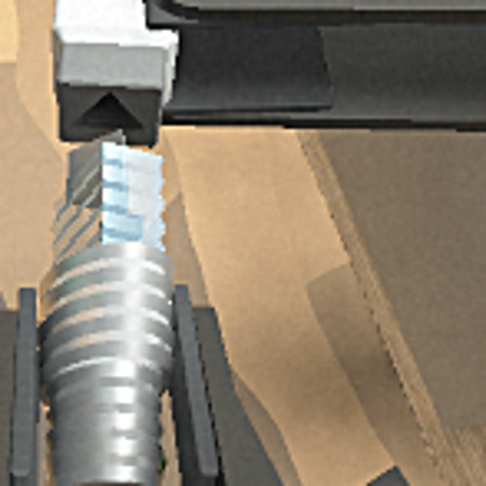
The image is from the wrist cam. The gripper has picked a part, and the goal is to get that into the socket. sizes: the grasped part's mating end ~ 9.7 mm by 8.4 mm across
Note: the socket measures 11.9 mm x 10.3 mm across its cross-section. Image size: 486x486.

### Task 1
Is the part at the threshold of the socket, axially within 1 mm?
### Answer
No
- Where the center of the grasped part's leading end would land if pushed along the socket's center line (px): [109, 110]
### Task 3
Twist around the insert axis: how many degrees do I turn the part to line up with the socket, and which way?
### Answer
23°, counterclockwise
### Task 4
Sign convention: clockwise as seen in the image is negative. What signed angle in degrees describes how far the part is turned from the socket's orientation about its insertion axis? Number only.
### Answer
-23
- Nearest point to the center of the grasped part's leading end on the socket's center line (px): [105, 155]
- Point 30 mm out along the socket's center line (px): [93, 303]
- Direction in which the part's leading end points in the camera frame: [0.05, -0.88, 0.46]
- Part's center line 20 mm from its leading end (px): [104, 271]
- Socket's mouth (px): [108, 116]
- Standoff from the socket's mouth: 7 mm
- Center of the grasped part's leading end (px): [106, 148]
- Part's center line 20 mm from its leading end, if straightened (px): [95, 274]
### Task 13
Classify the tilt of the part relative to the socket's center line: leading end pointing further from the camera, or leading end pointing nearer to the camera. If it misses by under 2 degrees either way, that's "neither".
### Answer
Further
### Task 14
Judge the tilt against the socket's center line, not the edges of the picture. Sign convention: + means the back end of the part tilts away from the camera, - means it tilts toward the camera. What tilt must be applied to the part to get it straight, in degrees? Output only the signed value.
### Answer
+3
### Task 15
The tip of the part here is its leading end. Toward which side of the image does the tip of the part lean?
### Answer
Left
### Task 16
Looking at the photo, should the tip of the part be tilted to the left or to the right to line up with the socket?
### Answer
To the right.
